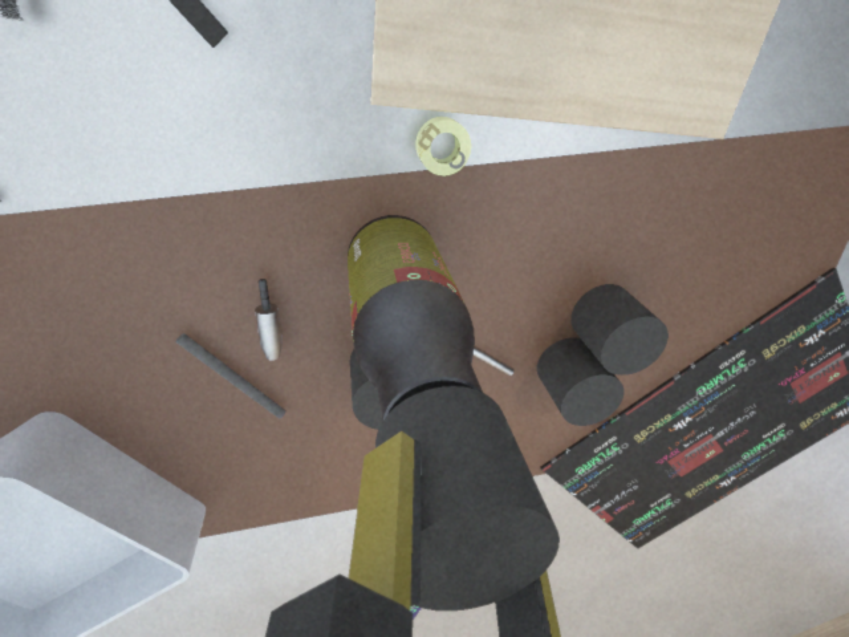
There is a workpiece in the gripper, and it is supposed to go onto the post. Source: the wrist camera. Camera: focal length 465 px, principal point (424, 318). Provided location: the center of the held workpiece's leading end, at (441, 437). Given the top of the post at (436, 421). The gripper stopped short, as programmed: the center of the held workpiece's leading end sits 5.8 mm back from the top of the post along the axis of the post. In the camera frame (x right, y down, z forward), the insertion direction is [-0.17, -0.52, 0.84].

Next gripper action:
It's lined up and straight, so push it straight on.
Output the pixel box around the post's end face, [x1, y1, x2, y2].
[385, 380, 486, 457]
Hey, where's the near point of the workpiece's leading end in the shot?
(428, 389)
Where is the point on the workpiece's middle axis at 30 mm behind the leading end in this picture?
(474, 553)
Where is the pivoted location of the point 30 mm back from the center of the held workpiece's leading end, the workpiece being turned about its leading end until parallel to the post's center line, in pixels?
(473, 553)
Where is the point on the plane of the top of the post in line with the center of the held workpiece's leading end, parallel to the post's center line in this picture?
(436, 420)
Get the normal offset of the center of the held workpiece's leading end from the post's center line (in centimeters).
0.01 cm
